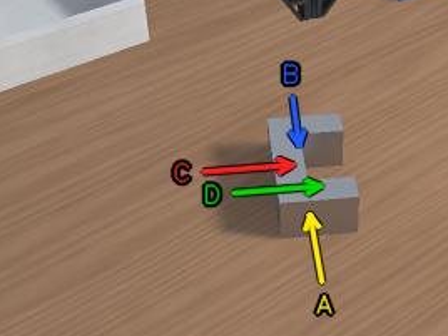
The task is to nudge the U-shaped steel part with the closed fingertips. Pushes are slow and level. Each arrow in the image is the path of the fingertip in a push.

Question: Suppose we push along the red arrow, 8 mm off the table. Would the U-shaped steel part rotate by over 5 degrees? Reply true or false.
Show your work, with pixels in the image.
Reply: The push goes from (204, 171) to (292, 165).
In the image, it goes mostly right.
The center of mass is at (303, 174). Projected to the push's height, it's at (303, 180).
The push's line passes above the center of mass.
Pushing right, above the center of mass, turns it clockwise.
Answer: true
